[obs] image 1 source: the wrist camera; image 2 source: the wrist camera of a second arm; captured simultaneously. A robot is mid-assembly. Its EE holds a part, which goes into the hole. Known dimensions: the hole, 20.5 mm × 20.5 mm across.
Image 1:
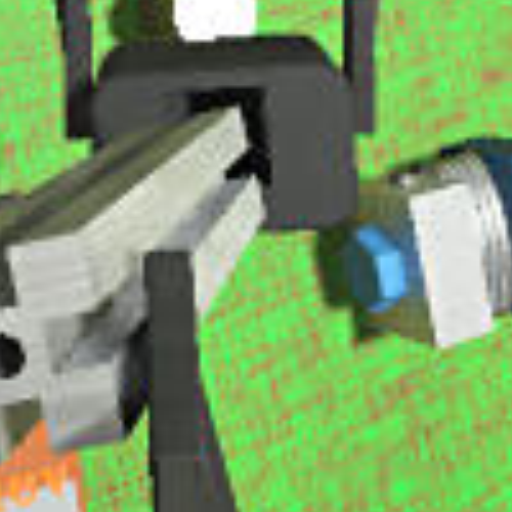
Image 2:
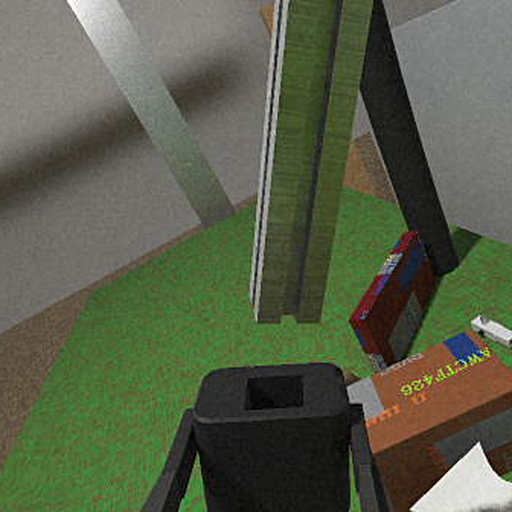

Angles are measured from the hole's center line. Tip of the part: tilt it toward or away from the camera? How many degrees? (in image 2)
Toward, 5°
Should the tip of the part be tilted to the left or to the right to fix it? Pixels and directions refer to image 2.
The tip should be tilted to the right.
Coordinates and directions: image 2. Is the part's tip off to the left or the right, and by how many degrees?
The left, 9°
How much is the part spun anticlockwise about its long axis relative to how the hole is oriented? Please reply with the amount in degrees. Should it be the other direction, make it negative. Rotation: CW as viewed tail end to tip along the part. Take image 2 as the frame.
11
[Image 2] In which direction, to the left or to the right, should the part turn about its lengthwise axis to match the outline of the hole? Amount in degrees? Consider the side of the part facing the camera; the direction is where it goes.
Left, 11 degrees
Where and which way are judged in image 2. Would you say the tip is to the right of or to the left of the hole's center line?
Right
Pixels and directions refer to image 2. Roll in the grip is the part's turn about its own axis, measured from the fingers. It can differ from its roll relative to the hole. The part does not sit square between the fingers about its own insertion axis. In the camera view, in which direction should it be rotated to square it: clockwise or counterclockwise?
Clockwise
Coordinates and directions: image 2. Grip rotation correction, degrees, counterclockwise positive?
-10°
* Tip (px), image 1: (198, 172)
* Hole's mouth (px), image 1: (218, 139)
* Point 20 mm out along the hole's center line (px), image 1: (222, 159)
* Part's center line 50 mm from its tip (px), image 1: (149, 218)
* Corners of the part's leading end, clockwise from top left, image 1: (132, 130), (238, 105), (265, 215), (158, 239)
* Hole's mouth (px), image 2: (274, 391)
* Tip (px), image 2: (283, 308)
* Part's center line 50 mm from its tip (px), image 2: (302, 153)
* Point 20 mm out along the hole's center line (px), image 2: (270, 341)
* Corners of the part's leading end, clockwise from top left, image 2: (249, 294), (305, 295), (319, 324), (256, 324)
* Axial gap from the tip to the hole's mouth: 32 mm
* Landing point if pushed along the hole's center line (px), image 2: (288, 391)
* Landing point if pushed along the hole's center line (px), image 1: (194, 138)
